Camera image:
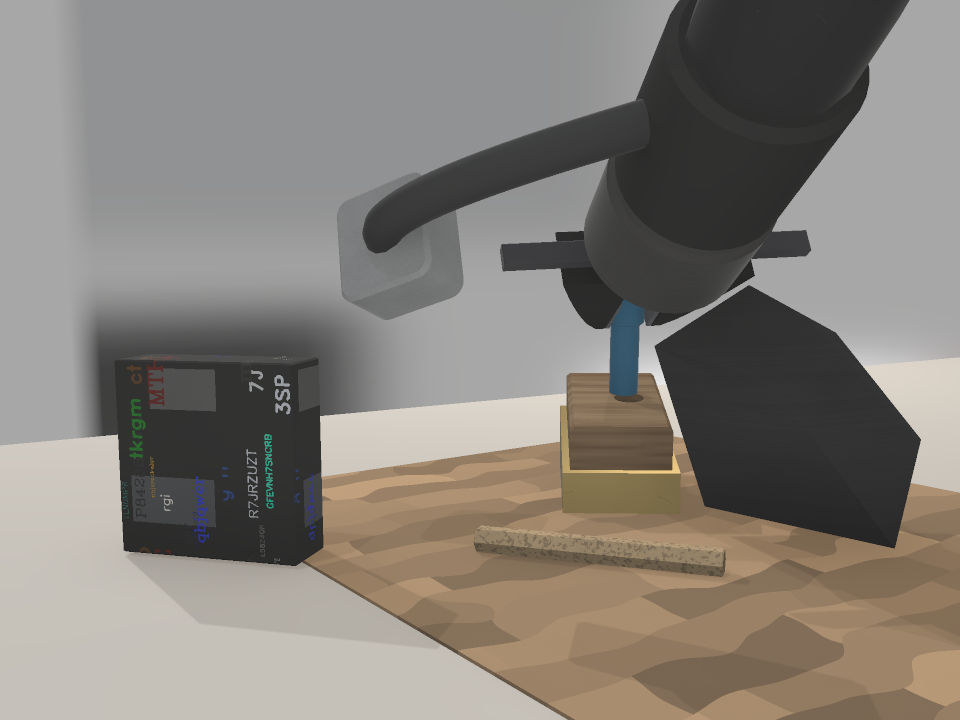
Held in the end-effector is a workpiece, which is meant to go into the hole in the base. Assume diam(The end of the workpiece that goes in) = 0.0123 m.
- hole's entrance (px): (628, 397)
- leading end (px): (623, 391)
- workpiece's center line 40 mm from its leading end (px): (625, 301)
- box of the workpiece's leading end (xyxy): [609, 386, 637, 396]
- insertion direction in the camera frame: [0.02, 0.96, 0.28]
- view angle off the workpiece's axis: 70.8°
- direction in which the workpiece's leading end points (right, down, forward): [0.02, 0.95, 0.30]
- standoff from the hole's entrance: 1 mm
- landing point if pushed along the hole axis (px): (623, 393)

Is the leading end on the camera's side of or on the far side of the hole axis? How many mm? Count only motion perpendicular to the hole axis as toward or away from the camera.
far side, 5 mm

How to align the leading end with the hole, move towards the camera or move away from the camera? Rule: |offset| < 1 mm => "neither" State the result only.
towards
